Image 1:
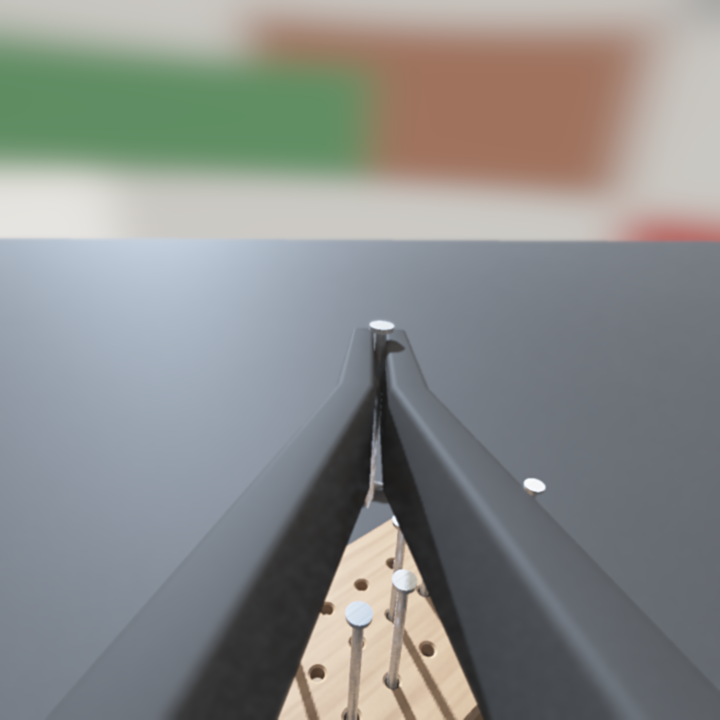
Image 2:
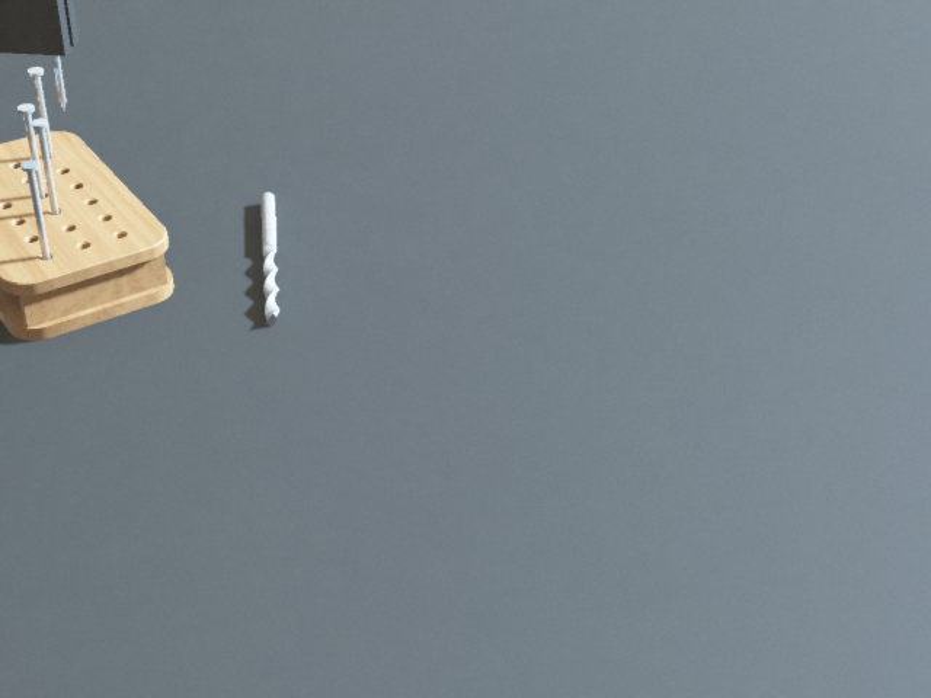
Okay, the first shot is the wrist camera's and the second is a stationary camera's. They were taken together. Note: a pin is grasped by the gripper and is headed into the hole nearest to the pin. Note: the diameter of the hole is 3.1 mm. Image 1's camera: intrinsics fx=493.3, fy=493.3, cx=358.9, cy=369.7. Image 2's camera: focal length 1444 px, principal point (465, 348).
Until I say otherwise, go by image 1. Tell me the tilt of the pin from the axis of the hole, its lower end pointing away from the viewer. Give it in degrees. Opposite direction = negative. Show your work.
If it were straight, the pin would be seen about 49° from end-on
It's seen about 50° from end-on
Its back end leans 50 - 49 = 1° away from the viewer, so its lower end points toward the viewer
So: -1
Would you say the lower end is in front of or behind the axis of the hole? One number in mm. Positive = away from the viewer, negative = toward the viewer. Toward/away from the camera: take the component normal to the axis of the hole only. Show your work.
Image 1: lower end at (367, 507), hole at (361, 585)
Image 2: lower end at (63, 110), hole at (76, 186)
Let g be the gap along the axis, d the offset away from image 1's camera, and s the offset to the right in image 1
s ≈ 0.0 mm
In image 1 it looks 16.0 mm out along the axis: 0.66 g + 0.75 d = 16.0
In image 2 it looks 21.6 mm out along the axis: 0.88 g - 0.22 d - 0.43 s = 21.6
Solving: g = 24.5 mm, d = -0.2 mm
So: -0.2
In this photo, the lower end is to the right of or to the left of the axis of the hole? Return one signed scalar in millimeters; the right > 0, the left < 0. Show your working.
Lower end at (367, 507), hole at (361, 585)
Gap along the axis ≈ 24.6 mm
Pushed straight in, it lands at (361, 585)
Its miss has a component of 0.1 px to the right
Scale that way ≈ 4.07 px/mm
Offset = 0.1 / 4.07 = 0.0 mm
So: 0.0
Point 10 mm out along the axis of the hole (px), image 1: (364, 554)
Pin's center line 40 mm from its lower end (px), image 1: (380, 341)
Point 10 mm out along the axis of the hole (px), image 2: (72, 156)
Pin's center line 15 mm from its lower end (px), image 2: (56, 62)
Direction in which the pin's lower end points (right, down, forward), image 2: [-0.03, 0.81, 0.59]
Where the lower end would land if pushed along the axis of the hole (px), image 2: (76, 185)
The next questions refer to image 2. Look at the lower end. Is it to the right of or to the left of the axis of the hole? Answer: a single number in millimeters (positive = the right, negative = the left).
-0.2
